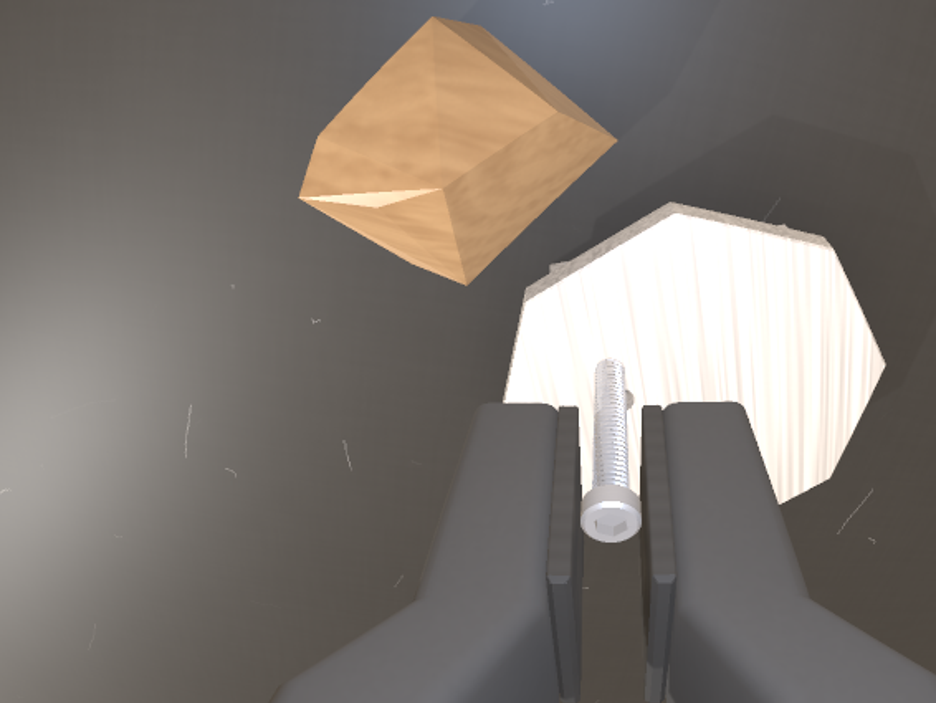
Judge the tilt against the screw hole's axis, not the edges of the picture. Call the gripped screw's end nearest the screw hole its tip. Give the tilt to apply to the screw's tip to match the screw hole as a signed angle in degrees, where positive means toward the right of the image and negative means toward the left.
-5°
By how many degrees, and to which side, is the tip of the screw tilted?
5° to the right
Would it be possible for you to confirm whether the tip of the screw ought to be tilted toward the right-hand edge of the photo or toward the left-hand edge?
It ought to be tilted toward the left-hand edge.
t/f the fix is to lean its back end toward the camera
true
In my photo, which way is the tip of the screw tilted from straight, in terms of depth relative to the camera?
Toward the camera
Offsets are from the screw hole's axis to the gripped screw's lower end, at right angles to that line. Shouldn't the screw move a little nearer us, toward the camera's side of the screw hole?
No
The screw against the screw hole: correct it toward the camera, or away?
away
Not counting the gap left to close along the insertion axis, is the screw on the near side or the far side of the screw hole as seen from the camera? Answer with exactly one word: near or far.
near
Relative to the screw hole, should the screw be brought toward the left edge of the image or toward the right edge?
It should be brought toward the right edge.
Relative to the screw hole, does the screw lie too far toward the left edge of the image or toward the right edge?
It lies too far toward the left edge.
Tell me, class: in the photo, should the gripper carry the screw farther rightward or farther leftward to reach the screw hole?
It should carry it farther rightward.
